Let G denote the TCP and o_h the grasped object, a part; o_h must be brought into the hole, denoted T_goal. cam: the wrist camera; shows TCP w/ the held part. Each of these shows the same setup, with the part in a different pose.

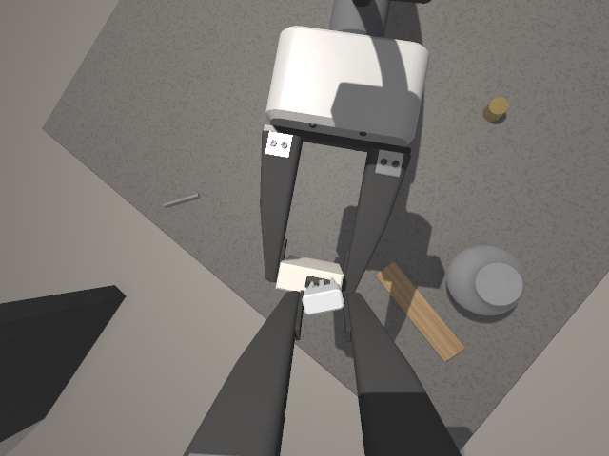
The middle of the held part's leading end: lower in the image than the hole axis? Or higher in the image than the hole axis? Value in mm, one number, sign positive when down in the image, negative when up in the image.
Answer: 0.3

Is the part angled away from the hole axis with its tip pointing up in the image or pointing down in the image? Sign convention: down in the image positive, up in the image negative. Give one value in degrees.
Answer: 0

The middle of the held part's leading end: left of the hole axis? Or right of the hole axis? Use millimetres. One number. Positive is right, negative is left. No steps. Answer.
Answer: 2.8

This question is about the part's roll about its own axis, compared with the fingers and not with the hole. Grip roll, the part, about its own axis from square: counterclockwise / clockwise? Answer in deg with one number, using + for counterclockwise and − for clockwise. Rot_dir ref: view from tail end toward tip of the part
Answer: 12

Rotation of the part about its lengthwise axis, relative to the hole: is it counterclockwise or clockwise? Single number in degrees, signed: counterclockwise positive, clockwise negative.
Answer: 23
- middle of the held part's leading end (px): (323, 285)

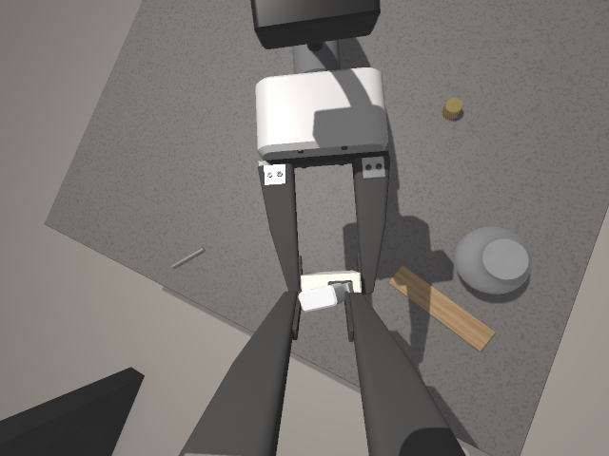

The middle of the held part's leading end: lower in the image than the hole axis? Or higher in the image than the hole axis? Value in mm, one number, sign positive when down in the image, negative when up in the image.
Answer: 0.4

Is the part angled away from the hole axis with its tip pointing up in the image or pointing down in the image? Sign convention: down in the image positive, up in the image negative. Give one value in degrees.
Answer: -1

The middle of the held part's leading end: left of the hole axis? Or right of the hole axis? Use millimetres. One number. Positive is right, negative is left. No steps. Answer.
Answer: 0.0

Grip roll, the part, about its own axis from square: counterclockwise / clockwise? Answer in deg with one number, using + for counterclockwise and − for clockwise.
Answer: 15

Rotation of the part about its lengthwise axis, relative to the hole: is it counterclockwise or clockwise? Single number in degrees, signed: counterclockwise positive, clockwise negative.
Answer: 11
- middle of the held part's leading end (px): (341, 290)

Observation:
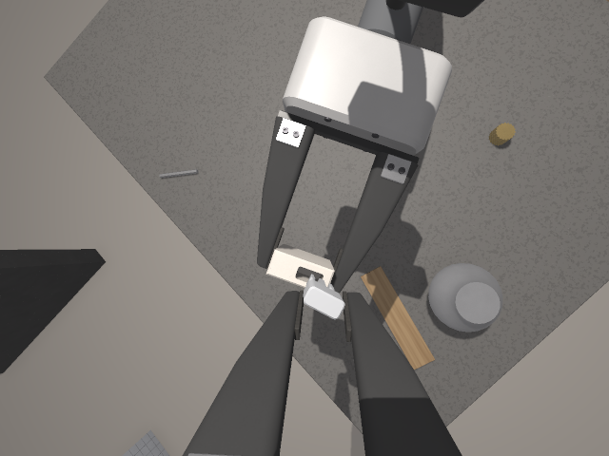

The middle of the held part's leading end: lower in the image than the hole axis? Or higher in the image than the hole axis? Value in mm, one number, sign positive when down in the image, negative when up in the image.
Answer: 4.5

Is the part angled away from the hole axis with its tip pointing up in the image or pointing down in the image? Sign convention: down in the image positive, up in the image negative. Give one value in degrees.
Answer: -1

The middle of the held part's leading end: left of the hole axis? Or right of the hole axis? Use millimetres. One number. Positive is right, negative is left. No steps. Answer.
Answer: 6.7

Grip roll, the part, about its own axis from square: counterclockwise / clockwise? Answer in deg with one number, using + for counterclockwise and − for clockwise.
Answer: -28

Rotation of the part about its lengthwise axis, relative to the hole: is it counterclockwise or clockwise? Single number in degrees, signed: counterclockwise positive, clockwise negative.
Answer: -9
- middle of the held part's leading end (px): (319, 284)
